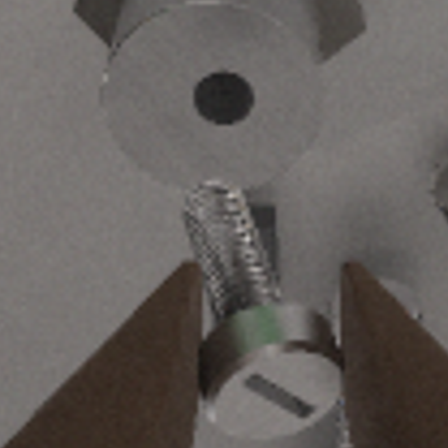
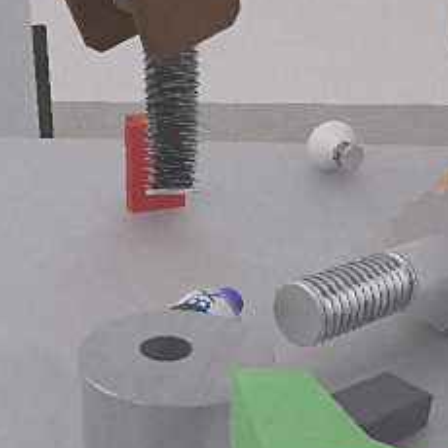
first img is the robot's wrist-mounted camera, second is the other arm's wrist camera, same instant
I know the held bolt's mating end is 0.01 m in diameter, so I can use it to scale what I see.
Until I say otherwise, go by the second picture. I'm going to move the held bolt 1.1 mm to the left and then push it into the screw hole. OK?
Not yet. Tilt the held bolt's tail end 17° toward the viewer, pivoting on its tip. Then make that move, and push it straight in.
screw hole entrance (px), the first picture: (223, 98)
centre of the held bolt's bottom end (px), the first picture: (211, 202)
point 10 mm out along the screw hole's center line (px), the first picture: (221, 127)
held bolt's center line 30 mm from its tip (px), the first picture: (261, 344)
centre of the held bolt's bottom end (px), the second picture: (173, 193)
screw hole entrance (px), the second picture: (165, 348)
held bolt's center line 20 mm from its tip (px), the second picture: (171, 73)
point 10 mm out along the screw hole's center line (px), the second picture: (166, 302)
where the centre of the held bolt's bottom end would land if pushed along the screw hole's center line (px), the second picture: (171, 348)
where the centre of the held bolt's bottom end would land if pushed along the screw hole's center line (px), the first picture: (218, 102)
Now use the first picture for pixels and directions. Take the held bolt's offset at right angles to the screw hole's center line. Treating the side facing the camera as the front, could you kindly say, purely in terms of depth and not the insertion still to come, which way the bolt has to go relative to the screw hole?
Toward the front
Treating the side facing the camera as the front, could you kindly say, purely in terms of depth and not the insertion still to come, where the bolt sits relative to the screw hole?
Behind it
